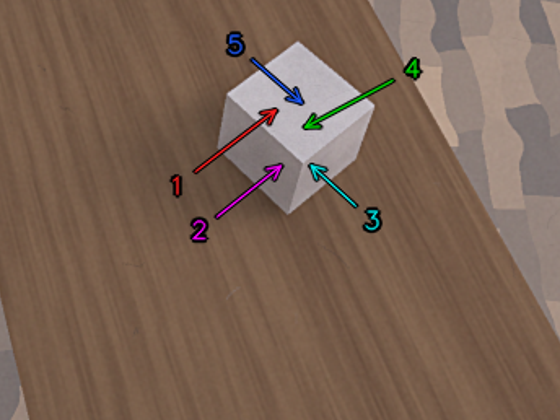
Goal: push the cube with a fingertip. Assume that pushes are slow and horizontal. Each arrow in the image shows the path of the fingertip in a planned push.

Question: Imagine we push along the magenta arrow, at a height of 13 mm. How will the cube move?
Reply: It slides, and turns counterclockwise by about 25° (seen from above).
